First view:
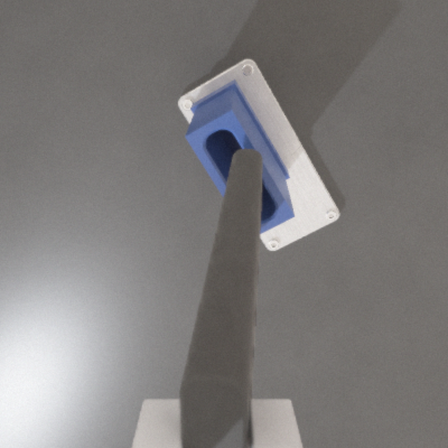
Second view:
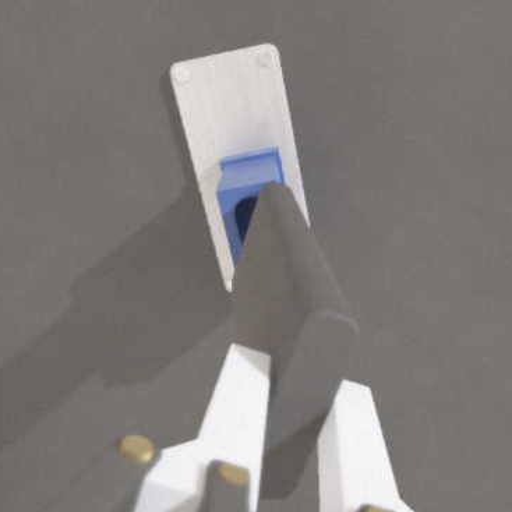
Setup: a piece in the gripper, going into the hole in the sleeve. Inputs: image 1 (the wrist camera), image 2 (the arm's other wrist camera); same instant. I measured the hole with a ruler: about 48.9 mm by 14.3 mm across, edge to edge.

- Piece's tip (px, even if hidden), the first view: (246, 198)
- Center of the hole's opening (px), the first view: (241, 177)
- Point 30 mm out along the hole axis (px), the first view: (241, 203)
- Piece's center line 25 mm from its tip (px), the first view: (243, 223)
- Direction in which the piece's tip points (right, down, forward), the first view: [0.11, -0.34, 0.93]
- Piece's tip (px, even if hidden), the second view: (261, 241)
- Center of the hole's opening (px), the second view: (261, 257)
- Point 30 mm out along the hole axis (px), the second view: (260, 282)
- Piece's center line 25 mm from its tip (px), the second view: (265, 260)
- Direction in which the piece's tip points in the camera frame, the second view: [-0.12, -0.46, 0.88]
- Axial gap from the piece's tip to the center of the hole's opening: 5 mm
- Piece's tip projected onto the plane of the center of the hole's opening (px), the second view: (261, 237)
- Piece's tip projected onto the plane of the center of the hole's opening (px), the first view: (246, 193)

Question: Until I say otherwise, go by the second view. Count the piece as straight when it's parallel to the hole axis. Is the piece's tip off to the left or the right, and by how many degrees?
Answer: The left, 4°

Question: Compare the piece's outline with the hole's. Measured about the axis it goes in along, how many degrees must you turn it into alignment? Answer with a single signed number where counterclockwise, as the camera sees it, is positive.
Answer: +31 degrees

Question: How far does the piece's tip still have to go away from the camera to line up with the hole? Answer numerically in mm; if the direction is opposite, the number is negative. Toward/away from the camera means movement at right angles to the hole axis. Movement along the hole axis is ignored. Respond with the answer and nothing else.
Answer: 8

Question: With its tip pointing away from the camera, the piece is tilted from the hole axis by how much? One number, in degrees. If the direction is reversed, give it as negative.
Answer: 1

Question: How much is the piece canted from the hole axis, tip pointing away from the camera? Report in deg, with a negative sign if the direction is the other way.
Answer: 1

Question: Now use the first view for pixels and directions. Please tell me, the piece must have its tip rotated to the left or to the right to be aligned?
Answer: To the left.

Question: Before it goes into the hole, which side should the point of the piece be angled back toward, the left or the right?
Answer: It should be angled back toward the left.

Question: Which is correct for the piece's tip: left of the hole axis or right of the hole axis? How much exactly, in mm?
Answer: 2 mm right
